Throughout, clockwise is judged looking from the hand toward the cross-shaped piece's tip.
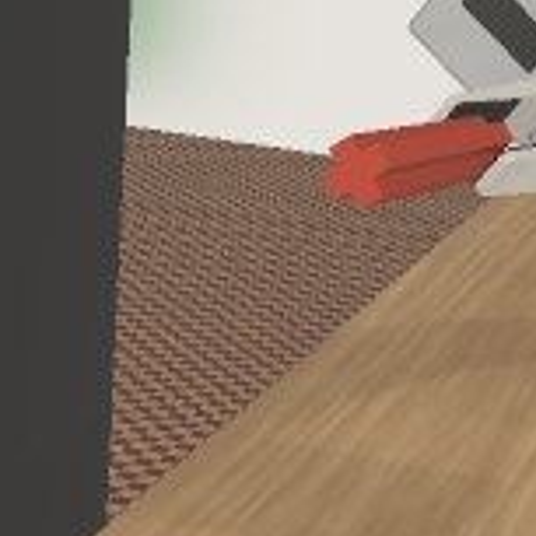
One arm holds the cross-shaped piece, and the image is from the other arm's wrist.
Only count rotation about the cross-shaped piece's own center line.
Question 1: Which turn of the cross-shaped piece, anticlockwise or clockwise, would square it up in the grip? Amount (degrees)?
17° clockwise
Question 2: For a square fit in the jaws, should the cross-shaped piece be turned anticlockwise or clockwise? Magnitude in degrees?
17° clockwise
